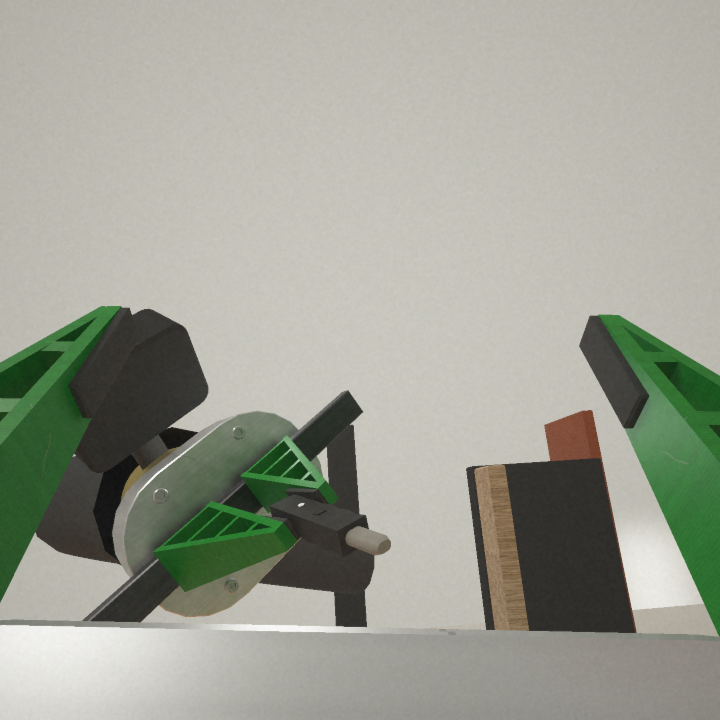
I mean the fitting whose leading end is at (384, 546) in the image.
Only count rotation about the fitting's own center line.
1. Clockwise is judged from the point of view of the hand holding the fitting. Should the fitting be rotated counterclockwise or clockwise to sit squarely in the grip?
clockwise
